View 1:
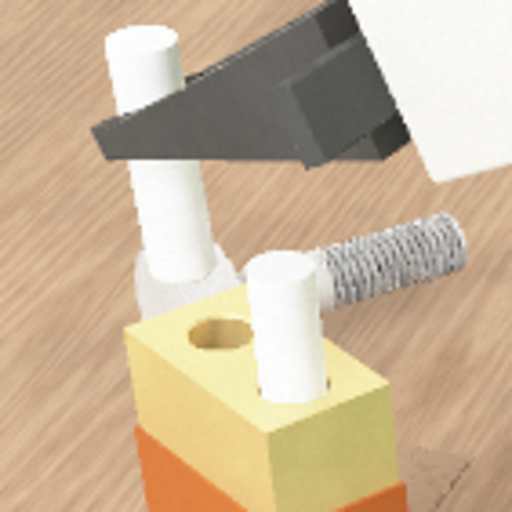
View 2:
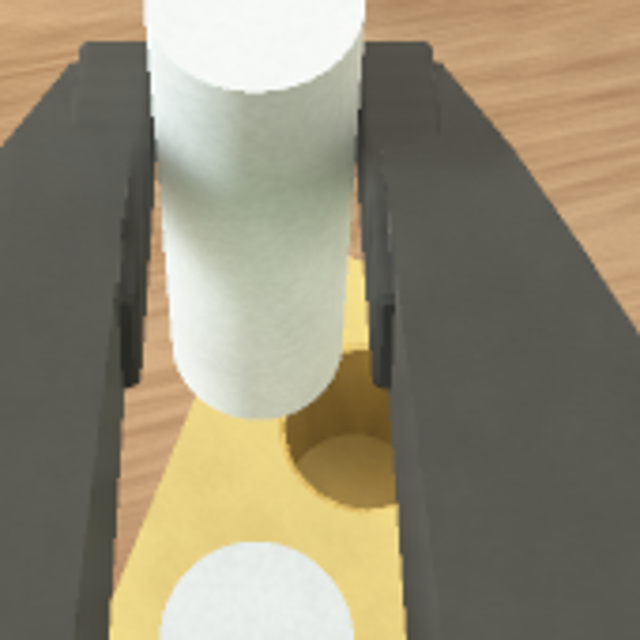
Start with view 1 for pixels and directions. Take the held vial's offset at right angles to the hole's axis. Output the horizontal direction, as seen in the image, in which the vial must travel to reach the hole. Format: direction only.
right

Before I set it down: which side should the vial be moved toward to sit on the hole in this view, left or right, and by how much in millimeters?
Right, 6.7 millimeters

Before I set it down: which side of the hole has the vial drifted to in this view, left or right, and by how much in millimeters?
Left, 6.7 millimeters

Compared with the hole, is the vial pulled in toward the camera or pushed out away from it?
Pulled in

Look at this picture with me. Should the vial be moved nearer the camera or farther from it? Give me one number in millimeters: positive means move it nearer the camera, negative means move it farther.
-8.6 mm

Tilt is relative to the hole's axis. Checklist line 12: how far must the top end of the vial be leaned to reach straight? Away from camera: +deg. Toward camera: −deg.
-2°

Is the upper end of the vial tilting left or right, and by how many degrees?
Left, 2 degrees

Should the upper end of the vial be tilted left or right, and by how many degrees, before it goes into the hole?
Right, 2 degrees
